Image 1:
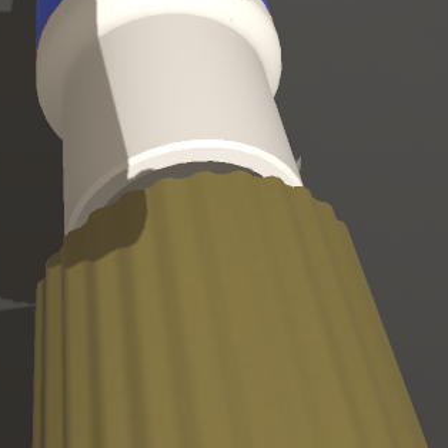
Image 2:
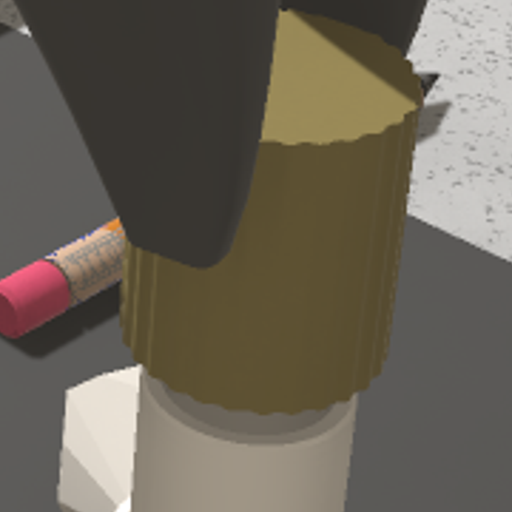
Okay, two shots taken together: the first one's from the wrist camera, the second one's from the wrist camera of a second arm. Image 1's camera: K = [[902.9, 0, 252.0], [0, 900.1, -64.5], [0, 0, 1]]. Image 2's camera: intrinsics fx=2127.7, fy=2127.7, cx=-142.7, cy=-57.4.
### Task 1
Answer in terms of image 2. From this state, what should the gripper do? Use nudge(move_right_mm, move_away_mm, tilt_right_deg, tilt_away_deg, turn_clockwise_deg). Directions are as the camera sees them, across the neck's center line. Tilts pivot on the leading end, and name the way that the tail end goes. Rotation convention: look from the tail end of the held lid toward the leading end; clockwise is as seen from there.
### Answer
nudge(0.1, 0.0, 0, 0, 0)
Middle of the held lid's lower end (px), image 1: (200, 291)
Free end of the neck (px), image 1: (190, 237)
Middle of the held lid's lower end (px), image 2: (252, 331)
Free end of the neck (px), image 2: (248, 379)
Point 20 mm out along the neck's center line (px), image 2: (265, 210)
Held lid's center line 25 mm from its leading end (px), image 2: (273, 113)
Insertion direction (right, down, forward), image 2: [0.00, 0.90, 0.43]
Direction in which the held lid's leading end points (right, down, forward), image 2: [0.00, 0.90, 0.43]
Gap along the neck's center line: 5.8 mm
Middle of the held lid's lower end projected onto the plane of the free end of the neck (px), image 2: (247, 379)
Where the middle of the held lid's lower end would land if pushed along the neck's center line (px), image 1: (190, 237)

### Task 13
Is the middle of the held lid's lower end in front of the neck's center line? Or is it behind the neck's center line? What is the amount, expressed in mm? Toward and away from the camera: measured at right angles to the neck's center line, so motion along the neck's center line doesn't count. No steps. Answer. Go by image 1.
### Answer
In front, 0.1 mm

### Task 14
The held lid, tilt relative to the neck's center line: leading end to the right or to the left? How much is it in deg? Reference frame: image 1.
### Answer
0°
